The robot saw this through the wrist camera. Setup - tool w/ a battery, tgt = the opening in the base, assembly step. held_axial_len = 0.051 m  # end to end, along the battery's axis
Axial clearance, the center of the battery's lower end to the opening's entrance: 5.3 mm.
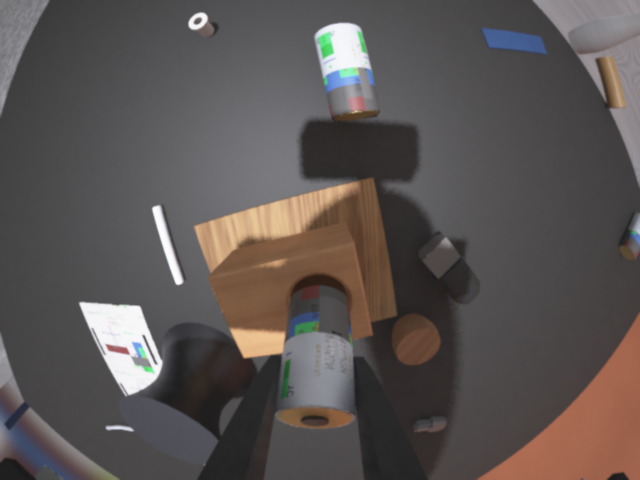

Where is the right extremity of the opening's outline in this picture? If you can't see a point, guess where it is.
x=349, y=303
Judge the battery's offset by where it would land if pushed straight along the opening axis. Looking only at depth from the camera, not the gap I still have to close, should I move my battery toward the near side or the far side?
Toward the far side.
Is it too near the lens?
Yes
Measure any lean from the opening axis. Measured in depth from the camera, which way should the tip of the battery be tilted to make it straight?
Away from the camera
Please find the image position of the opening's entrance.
x=319, y=303
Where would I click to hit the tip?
x=319, y=306
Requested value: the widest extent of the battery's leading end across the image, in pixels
60
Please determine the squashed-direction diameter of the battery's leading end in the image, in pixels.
39
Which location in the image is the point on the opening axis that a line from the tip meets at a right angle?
x=318, y=309
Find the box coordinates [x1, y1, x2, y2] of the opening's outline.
[289, 275, 349, 327]
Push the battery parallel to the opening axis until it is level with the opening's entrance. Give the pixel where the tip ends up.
x=319, y=300
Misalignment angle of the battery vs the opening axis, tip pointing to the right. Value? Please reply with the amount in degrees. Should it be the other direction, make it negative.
1
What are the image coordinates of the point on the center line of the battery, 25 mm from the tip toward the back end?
x=317, y=355
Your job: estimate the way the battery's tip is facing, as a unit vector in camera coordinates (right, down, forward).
[0.04, -0.59, 0.81]
